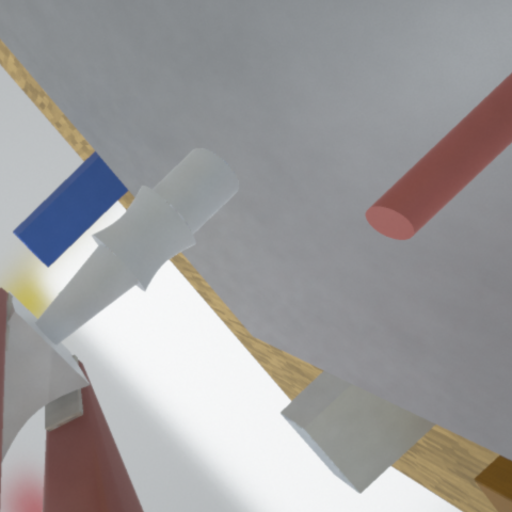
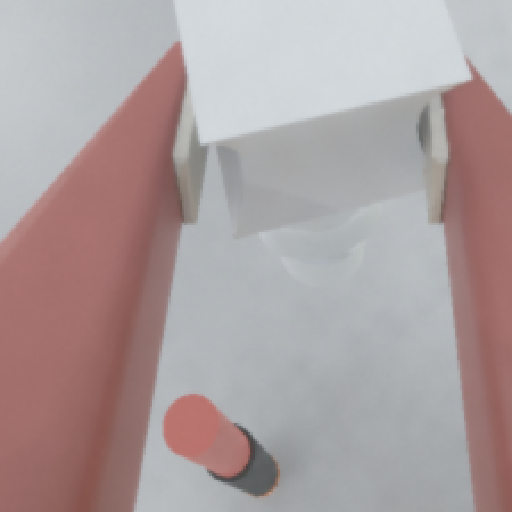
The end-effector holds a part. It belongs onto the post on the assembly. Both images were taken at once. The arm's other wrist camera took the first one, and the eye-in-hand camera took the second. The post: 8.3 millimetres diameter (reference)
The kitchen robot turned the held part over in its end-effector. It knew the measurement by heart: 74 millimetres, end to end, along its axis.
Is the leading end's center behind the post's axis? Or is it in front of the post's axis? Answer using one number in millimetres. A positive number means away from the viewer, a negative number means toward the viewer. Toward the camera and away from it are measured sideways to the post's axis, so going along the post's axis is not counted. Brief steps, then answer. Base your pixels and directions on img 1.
Leading end at (214, 170), post at (388, 223)
Gap along the axis ≈ 10.3 mm
Pushed straight on, it lands at (251, 136)
Its miss has a component of 14.6 px away from the viewer
Scale that way ≈ 3.08 px/mm
Offset = 14.6 / 3.08 = 4.7 mm
Answer: 4.7

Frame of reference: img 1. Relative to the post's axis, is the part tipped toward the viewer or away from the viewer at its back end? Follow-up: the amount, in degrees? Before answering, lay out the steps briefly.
Leading end at (214, 170)
50 mm back along its center line: (42, 337)
If it were straight, that would be at (42, 337)
The difference has a component of 0.0 px toward the viewer
At about 0.93 px/mm, that's 0.0 / 0.93 = 0.0 mm
Its back end leans asin(0.0 / 50) = 0° that way
Answer: 0°
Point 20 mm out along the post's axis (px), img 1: (307, 300)
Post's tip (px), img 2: (190, 424)
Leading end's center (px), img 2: (322, 245)
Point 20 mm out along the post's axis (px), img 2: (168, 409)
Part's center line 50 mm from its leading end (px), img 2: (314, 114)
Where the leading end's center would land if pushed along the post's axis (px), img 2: (323, 262)
